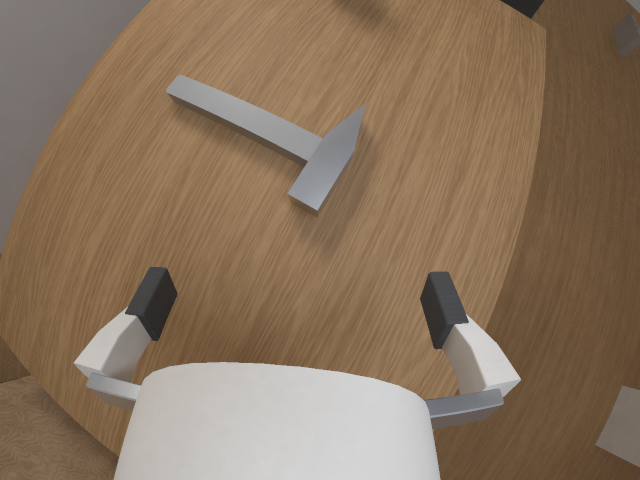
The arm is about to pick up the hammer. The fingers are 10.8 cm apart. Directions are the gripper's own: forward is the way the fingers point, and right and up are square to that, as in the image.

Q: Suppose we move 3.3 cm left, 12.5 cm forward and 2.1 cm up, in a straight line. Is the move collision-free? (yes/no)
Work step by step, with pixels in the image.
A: Path of the gripper's tip: [294, 286] to [261, 138]
Height above the table: 11.2 cm to 3.8 cm
Nothing is in the way.
Answer: yes
